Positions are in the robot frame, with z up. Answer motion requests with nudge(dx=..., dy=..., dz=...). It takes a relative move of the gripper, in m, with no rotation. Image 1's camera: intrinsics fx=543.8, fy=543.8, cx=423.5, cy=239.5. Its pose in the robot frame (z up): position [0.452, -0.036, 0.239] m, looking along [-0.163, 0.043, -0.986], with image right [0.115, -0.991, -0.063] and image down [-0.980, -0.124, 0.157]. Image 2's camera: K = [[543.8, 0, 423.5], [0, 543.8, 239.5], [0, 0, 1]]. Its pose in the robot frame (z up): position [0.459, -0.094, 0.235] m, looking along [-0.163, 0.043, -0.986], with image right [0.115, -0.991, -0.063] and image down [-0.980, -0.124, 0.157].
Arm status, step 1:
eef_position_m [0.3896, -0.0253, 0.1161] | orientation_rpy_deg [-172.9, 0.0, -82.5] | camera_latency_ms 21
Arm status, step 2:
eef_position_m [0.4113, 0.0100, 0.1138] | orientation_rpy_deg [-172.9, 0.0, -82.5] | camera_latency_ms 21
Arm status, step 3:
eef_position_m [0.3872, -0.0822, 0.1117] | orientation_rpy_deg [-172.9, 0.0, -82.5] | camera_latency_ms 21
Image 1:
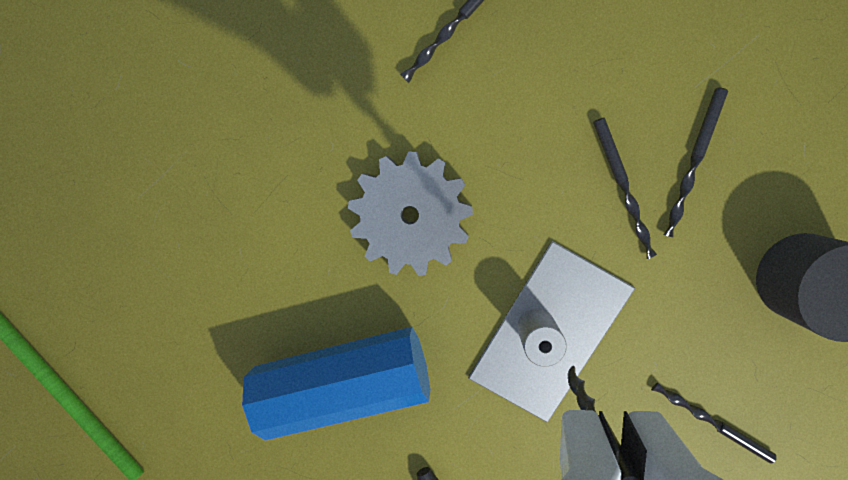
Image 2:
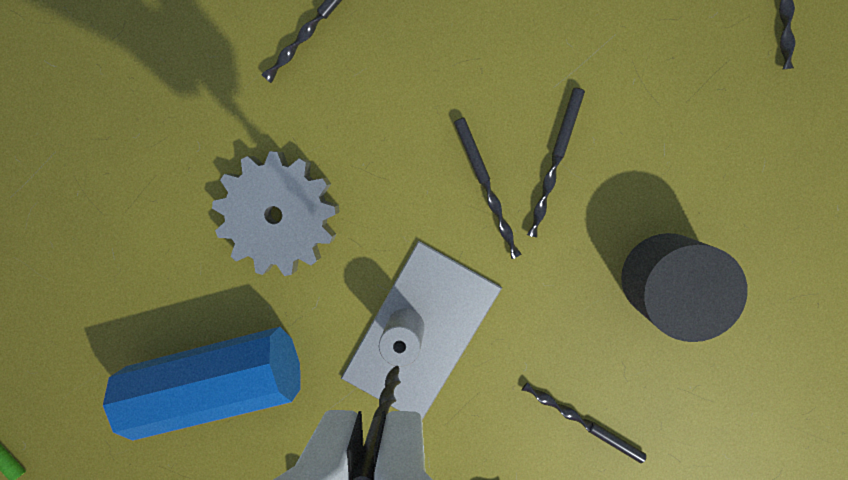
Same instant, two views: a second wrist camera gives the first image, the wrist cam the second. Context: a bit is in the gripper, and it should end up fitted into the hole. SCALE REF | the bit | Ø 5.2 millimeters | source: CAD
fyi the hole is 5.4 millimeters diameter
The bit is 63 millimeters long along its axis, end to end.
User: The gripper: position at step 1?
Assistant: [0.3896, -0.0253, 0.1161]
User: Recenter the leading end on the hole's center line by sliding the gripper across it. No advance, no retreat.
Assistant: nudge(dx=-0.0049, dy=0.0021, dz=0.0000)
